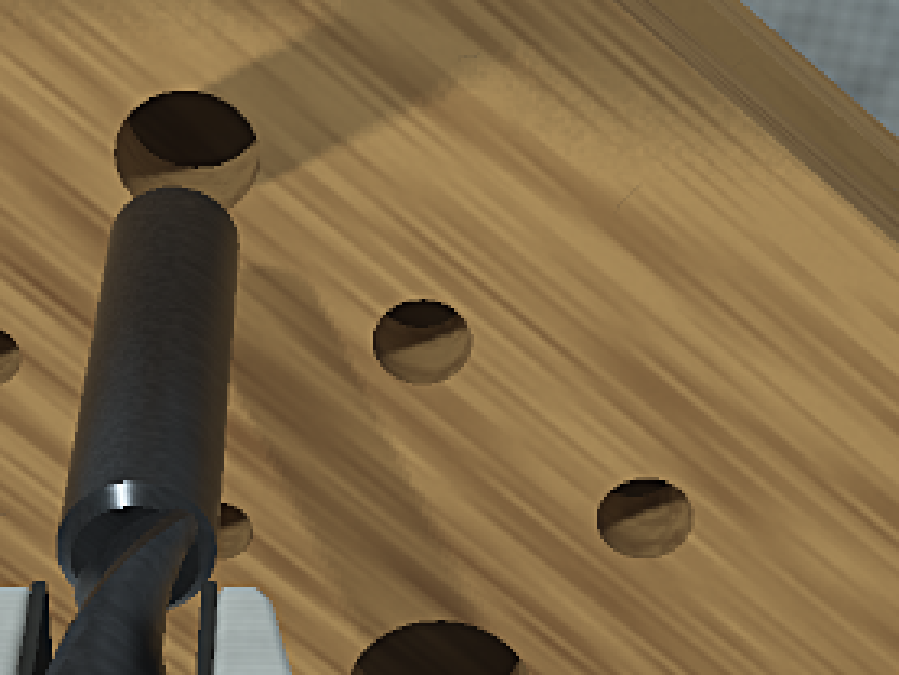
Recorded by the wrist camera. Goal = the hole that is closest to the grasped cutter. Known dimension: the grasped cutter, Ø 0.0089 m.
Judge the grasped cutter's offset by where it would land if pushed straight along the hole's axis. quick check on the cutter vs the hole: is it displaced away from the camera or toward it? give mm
away from the camera, 0.6 mm
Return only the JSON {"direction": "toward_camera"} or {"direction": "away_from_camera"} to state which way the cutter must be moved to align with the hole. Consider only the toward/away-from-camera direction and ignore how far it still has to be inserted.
{"direction": "toward_camera"}
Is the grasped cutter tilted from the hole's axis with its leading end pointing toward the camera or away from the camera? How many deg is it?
0°
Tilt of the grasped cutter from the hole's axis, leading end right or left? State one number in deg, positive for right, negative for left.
-1
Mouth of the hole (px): (187, 155)
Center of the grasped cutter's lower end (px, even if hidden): (175, 236)
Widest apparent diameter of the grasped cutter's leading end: 103 px
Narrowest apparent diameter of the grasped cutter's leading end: 90 px
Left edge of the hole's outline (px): (114, 144)
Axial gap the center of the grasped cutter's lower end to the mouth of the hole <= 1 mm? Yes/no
No
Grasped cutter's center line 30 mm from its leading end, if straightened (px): (127, 522)
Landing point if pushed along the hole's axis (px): (187, 163)
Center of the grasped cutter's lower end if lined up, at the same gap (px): (174, 228)
